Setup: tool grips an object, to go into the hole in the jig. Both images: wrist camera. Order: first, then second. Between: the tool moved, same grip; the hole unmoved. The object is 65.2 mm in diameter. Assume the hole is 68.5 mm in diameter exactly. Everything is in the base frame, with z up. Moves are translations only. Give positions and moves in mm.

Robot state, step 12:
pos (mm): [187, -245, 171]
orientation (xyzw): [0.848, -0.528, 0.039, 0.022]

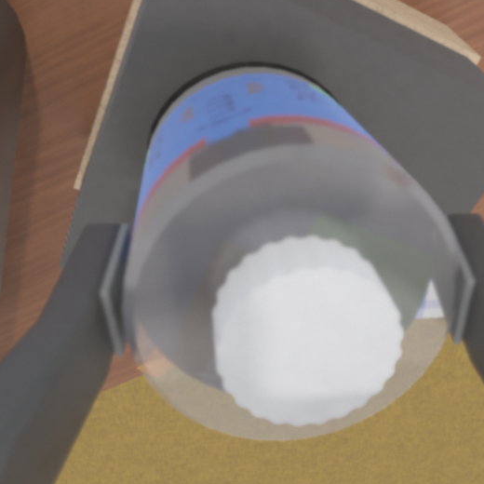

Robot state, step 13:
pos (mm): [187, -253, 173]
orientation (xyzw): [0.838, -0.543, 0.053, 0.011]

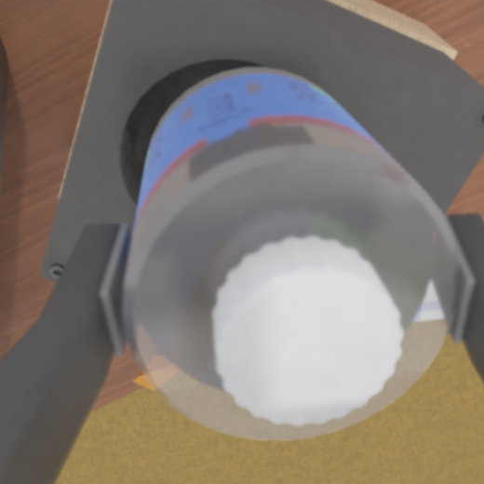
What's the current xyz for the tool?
[187, -253, 173]

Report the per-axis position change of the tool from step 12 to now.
[0, -8, 2]
